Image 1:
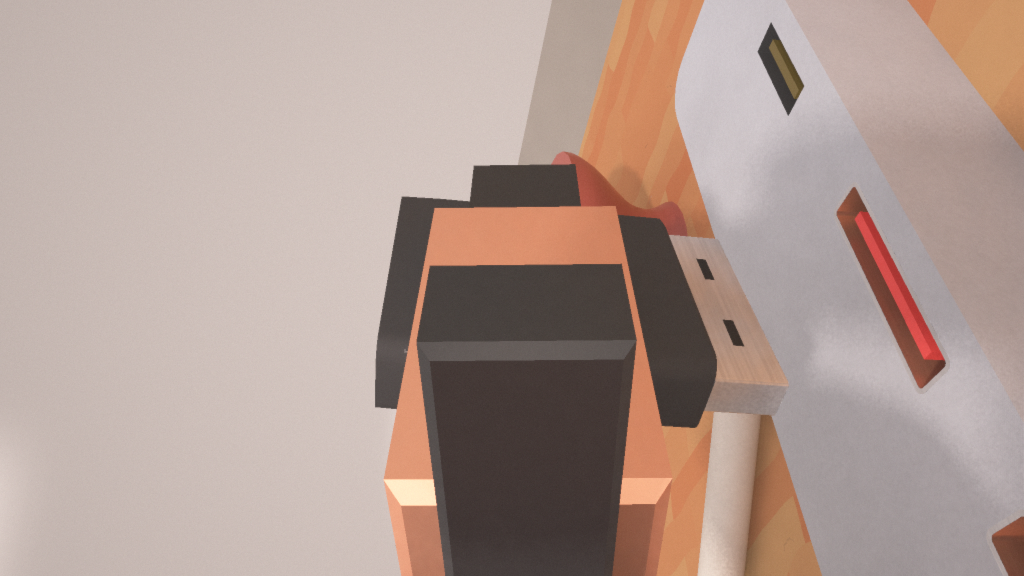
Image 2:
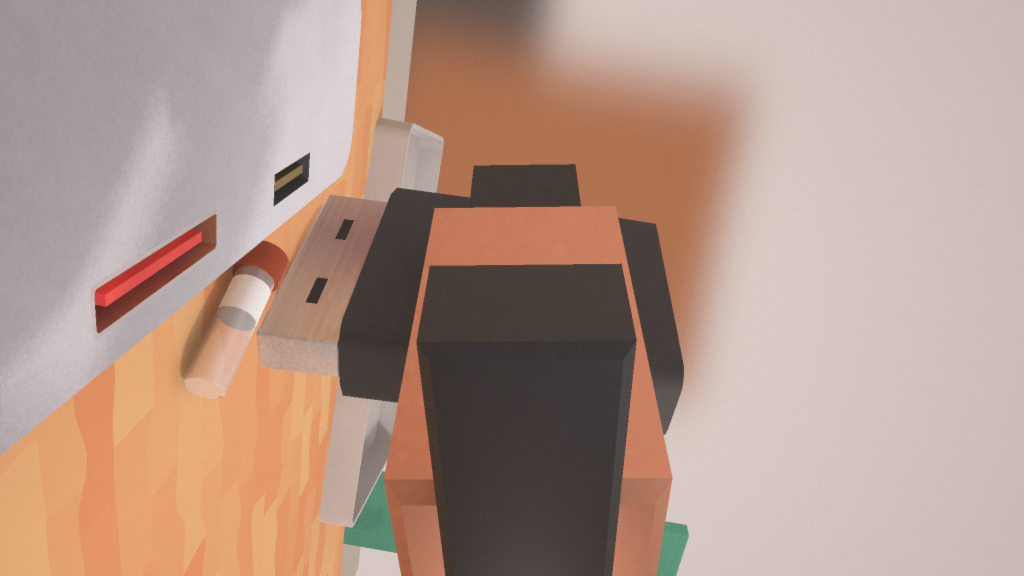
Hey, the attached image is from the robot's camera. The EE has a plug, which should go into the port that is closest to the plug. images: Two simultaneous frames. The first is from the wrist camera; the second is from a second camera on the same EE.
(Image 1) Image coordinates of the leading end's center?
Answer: (744, 317)
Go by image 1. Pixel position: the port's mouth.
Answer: (884, 279)
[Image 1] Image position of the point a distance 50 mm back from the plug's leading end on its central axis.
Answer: (397, 290)
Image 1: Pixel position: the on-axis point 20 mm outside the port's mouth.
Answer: (759, 270)
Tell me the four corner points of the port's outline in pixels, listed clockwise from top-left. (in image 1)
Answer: (854, 184), (947, 364), (920, 390), (835, 213)
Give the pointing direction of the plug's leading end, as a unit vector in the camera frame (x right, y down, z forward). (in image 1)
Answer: [0.99, 0.08, 0.10]
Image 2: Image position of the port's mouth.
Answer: (164, 265)
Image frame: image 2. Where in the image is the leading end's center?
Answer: (298, 270)
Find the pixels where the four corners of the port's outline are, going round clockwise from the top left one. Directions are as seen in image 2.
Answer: (93, 290), (216, 212), (216, 247), (96, 335)
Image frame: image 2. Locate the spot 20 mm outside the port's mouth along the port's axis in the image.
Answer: (297, 289)
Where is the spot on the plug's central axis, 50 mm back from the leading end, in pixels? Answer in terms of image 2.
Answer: (651, 317)
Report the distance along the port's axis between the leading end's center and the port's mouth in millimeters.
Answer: 21.5 mm
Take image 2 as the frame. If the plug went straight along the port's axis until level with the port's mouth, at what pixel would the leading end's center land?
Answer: (146, 243)
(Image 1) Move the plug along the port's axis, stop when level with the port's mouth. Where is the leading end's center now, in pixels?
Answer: (878, 325)
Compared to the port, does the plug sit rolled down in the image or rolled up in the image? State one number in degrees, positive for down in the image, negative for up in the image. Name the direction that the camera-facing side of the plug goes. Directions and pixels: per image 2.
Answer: +14
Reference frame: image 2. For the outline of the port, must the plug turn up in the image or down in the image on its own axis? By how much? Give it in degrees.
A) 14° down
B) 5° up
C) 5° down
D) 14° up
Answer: D
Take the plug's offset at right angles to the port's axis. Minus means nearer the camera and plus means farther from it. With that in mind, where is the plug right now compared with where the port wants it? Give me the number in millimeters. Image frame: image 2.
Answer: -6.4 mm
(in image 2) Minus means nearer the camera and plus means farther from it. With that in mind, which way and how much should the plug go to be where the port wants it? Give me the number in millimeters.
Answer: +6.4 mm
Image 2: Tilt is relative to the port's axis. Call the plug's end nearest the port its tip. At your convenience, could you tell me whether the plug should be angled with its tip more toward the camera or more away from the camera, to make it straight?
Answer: Away
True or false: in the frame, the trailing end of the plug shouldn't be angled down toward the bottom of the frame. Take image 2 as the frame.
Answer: False
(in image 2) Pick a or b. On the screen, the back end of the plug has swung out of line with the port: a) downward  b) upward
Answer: b
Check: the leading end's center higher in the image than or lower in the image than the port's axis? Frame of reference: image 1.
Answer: lower
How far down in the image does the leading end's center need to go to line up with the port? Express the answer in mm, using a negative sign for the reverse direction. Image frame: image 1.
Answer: -6.9
